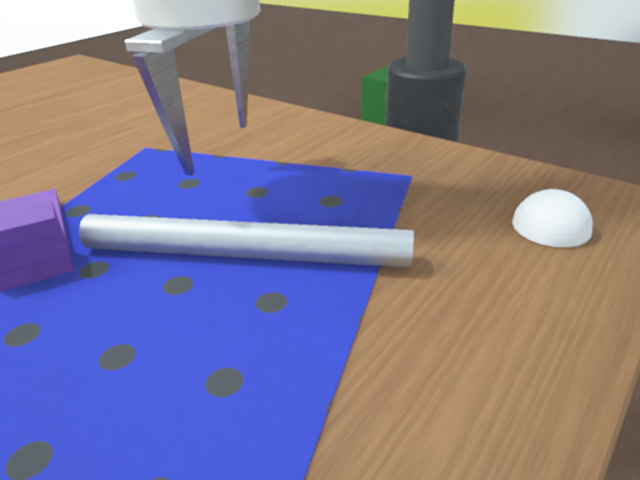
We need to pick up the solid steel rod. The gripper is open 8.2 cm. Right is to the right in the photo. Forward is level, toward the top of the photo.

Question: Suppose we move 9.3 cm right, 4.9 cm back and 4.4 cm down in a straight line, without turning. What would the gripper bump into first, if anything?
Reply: The solid steel rod
